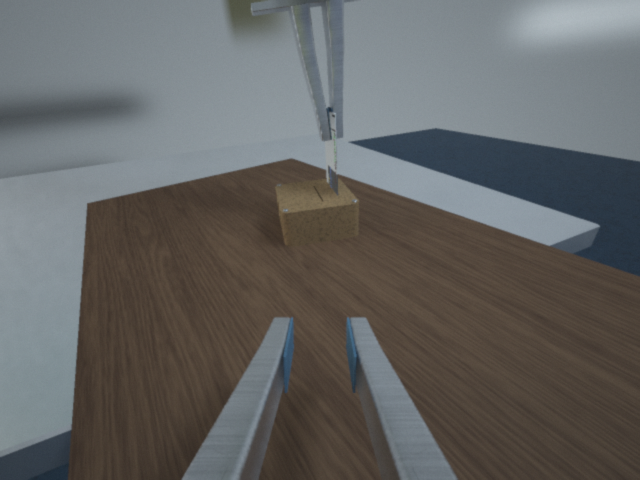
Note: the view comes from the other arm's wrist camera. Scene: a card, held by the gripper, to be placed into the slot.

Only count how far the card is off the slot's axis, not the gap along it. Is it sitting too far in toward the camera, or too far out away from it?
Too far out away from it
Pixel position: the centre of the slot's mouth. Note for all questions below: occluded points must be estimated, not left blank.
(318, 193)
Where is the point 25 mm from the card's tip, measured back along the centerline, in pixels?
(331, 167)
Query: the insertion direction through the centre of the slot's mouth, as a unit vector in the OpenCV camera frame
[0.06, 0.87, 0.49]
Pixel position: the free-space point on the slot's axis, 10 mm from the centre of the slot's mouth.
(317, 185)
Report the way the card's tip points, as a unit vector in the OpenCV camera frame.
[0.06, 0.87, 0.49]
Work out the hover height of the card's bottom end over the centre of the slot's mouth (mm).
0.2
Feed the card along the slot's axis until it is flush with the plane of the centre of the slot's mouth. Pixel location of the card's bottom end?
(332, 188)
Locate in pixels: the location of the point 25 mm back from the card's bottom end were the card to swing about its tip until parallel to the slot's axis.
(331, 167)
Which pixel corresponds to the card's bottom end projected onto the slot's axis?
(318, 193)
